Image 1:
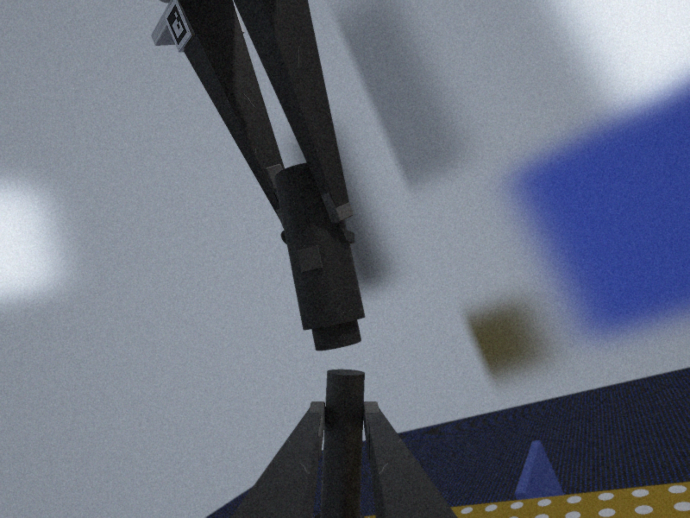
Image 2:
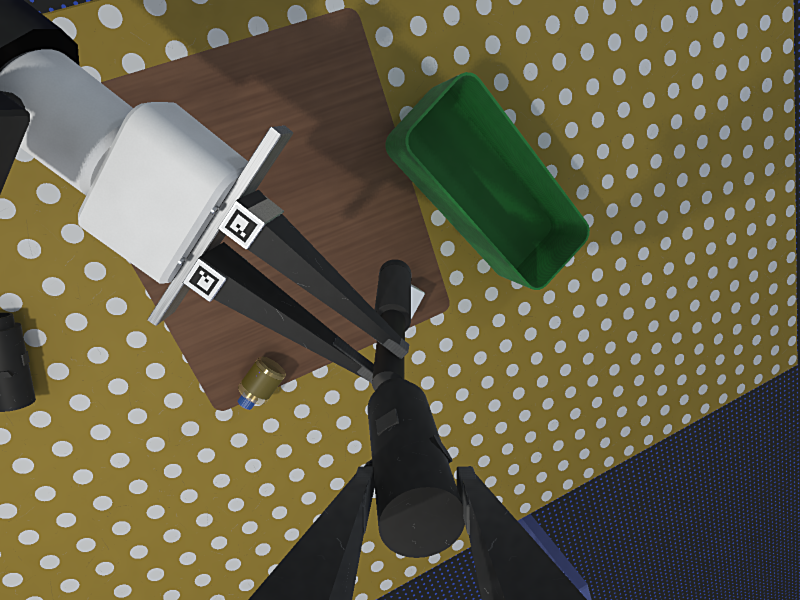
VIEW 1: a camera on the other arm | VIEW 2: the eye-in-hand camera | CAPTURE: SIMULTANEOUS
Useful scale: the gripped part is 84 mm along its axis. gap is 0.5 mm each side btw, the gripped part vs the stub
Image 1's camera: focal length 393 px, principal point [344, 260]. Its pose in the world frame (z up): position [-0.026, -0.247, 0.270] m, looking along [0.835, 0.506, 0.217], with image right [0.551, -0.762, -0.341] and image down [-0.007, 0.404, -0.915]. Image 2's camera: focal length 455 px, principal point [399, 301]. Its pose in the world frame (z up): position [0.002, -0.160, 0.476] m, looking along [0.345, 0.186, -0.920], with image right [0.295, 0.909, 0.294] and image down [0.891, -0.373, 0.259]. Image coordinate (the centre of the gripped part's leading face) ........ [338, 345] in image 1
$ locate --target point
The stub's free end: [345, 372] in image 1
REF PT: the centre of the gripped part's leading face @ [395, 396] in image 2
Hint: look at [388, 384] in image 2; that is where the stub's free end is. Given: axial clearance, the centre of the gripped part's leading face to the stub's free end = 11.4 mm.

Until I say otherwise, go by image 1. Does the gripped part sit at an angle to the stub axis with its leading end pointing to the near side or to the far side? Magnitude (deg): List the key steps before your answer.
If it were straight, the gripped part would be seen about 85° from end-on
It's seen about 84° from end-on
Its tail end leans 85 - 84 = 1° to the near side, so its leading end points to the far side
So: 1° to the far side
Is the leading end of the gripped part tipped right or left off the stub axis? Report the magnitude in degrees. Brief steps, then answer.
Leading end at [338, 345]
50 mm back along its center line: [318, 241]
If it were straight, that would be at [343, 239]
The difference has a component of 25.0 px left
At about 2.08 px/mm, that's 25.0 / 2.08 = 12.0 mm
Its tail end leans asin(12.0 / 50) = 14° that way, so its leading end points right
So: 14° right
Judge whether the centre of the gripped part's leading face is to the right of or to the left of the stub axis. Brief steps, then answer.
Leading end at [338, 345], stub at [345, 372]
Gap along the axis ≈ 11.4 mm
Pushed straight on, it lands at [337, 370]
Its miss has a component of 8.4 px left
Scale that way ≈ 2.18 px/mm
Offset = 8.4 / 2.18 = 3.9 mm
So: left
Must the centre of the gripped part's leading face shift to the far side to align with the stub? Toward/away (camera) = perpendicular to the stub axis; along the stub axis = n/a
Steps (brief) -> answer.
Image 1: leading end at [338, 345], stub at [345, 372]
Image 2: leading end at [395, 396], stub at [388, 384]
Let g be the gap along the axis, d the offset away from image 1's camera, and s the offset to the right in image 1
s ≈ -3.8 mm
In image 1 it looks 11.7 mm out along the axis: 0.99 g + 0.15 d = 11.7
In image 2 it looks 4.3 mm across the axis (right is positive): 0.81 d - 0.58 s = 4.3
Solving: g = 11.4 mm, d = 2.6 mm
So: no
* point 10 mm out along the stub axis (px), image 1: [346, 349]
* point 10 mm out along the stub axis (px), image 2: [387, 396]
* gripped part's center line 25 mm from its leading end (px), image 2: [401, 424]
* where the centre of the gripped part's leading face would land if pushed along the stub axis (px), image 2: [396, 382]
